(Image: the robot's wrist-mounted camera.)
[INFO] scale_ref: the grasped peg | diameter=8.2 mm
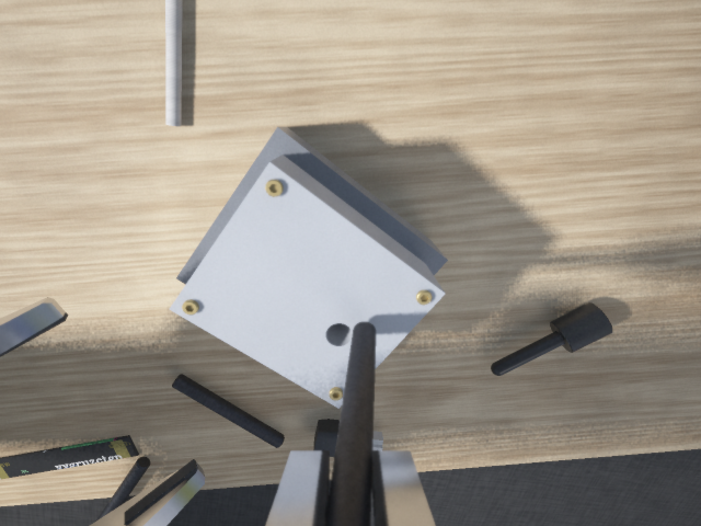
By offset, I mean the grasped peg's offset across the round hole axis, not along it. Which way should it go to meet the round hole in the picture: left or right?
Left
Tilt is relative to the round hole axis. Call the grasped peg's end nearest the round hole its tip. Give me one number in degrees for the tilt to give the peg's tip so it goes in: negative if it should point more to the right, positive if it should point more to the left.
+7.2°
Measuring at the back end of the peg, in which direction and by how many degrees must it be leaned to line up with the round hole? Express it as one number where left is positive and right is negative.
-7.2°
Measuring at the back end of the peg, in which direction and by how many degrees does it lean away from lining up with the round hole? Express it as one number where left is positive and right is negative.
+7.2°
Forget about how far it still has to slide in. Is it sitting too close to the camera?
Yes
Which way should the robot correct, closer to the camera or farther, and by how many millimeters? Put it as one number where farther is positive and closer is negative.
+3.1 mm
